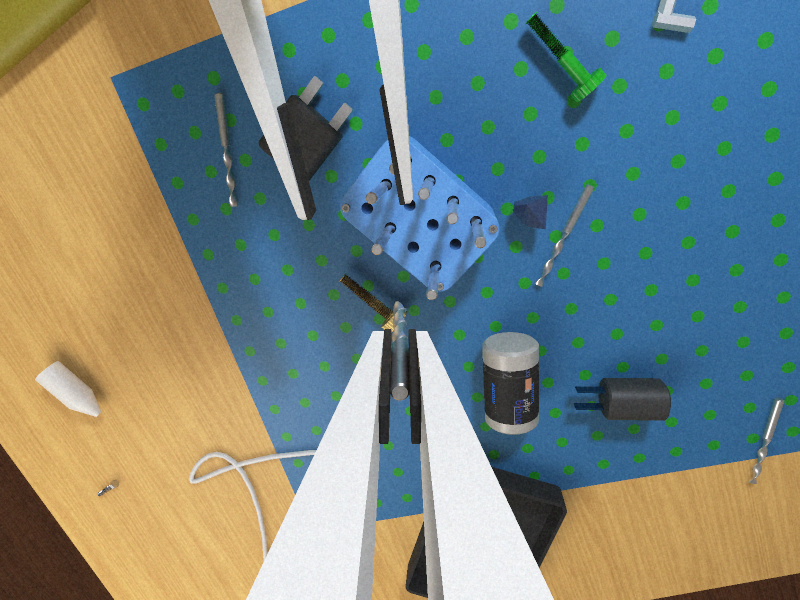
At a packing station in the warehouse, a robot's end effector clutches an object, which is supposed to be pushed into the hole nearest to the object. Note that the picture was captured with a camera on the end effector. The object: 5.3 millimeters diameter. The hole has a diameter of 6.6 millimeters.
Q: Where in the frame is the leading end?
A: (400, 306)
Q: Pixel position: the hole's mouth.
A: (413, 247)
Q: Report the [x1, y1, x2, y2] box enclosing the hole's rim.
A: [407, 241, 419, 252]
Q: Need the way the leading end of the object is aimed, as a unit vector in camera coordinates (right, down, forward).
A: [0.00, -0.33, 0.94]
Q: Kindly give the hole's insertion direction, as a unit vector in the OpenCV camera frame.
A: [0.10, -0.34, 0.94]
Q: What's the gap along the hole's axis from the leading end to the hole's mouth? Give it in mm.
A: Hard to tell when looking along the axis: about 83 to 112 mm. A look from the side would help.
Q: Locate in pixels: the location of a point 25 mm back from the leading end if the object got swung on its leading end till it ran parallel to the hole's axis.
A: (392, 331)
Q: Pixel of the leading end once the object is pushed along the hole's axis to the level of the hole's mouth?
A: (416, 251)
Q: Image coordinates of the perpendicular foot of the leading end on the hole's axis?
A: (395, 300)
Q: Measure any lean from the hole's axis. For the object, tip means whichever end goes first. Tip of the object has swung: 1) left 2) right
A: 1
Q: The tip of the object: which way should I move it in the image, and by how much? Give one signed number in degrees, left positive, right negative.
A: -6.0°
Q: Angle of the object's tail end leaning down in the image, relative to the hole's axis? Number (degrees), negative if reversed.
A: -0.4
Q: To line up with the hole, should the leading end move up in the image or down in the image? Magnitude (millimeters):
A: 2 mm up
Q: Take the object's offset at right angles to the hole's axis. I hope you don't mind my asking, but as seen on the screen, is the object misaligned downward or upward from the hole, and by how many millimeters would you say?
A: Downward, 2 mm
